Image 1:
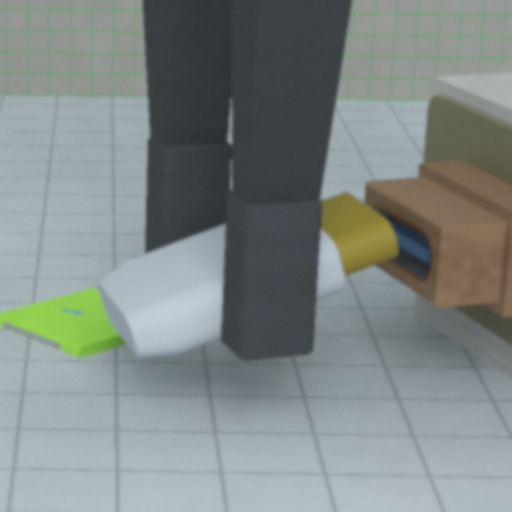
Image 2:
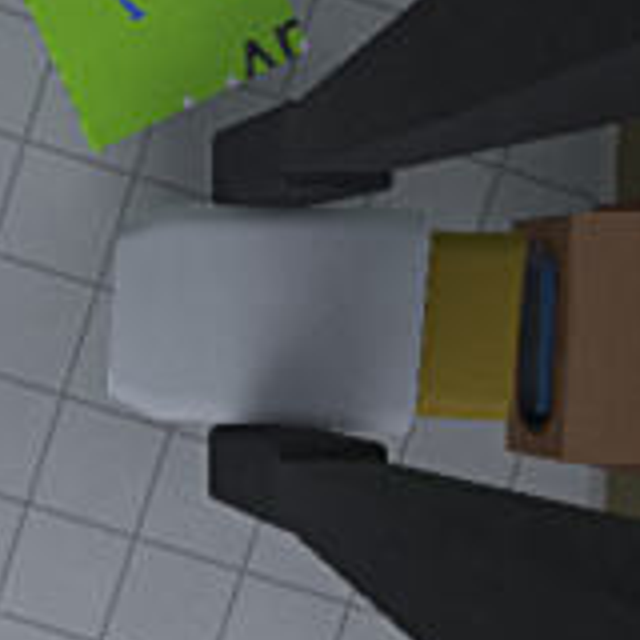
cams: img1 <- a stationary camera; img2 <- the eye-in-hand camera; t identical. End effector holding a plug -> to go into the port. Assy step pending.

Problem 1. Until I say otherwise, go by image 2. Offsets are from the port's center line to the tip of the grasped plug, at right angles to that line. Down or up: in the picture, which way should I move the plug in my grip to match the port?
down

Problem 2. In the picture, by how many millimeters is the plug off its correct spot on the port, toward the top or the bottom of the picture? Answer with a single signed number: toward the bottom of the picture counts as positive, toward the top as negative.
-1 mm

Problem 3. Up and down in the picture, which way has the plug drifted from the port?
Up

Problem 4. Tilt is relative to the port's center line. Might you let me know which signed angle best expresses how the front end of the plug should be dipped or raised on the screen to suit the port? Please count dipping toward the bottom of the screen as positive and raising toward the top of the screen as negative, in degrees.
-3.6°

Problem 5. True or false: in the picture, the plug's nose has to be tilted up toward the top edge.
True

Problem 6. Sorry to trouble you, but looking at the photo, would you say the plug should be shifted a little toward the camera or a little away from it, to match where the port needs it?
away

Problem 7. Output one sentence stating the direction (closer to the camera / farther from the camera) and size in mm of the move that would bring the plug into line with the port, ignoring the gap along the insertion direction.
Move it 3 mm farther from the camera.

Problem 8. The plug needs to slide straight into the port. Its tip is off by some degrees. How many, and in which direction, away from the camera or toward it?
17.7 degrees, toward the camera.
